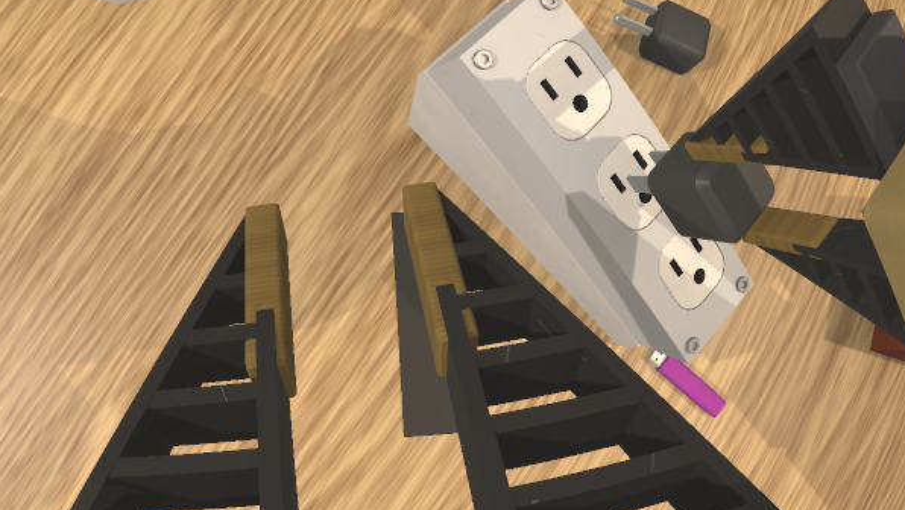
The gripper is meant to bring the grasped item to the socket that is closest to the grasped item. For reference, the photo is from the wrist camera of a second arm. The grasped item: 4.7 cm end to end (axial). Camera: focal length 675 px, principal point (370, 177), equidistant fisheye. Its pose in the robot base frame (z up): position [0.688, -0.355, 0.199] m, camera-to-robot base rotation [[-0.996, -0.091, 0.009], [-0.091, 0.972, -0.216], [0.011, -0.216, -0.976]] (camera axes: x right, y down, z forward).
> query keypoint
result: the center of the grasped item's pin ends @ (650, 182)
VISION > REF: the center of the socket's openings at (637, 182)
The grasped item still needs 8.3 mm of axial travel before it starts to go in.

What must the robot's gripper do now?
It's lined up and straight, so guide it straight in.
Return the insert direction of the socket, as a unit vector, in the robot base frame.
[0.23, -0.21, -0.95]
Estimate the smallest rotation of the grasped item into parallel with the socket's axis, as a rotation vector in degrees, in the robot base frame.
[0, 0, 0]
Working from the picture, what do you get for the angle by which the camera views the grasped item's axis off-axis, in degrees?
37°
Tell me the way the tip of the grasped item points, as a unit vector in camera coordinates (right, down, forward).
[-0.22, -0.01, 0.98]
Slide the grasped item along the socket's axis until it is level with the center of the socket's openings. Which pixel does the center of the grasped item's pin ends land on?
(636, 182)
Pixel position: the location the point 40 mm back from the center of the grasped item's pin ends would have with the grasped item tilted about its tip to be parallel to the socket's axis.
(727, 185)
